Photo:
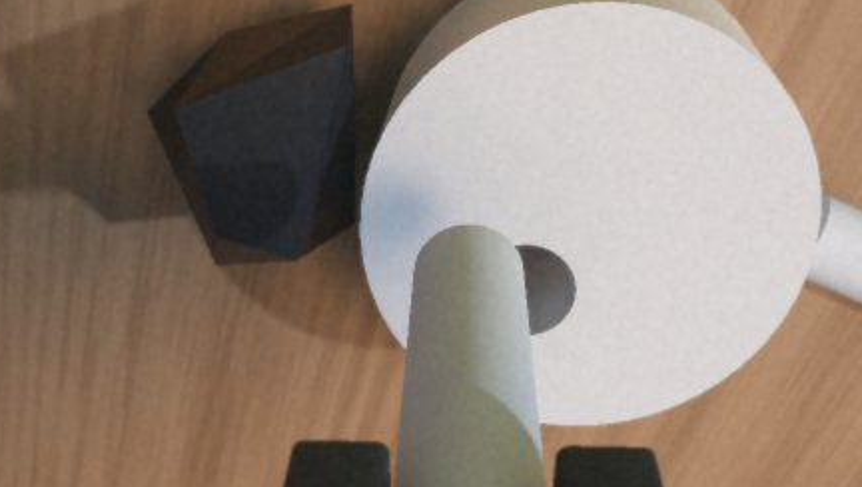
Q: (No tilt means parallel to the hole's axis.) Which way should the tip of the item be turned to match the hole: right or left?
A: Right
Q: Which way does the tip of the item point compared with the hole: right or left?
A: Left
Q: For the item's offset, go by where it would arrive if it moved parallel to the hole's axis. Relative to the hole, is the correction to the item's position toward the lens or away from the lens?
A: Away from the lens
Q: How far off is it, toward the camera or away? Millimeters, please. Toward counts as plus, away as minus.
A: +20 mm
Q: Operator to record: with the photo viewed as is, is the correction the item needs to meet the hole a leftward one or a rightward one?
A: Rightward
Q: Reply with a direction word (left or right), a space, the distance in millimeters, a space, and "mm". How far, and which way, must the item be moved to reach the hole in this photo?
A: right 11 mm
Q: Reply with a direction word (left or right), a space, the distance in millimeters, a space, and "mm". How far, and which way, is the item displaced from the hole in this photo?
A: left 11 mm
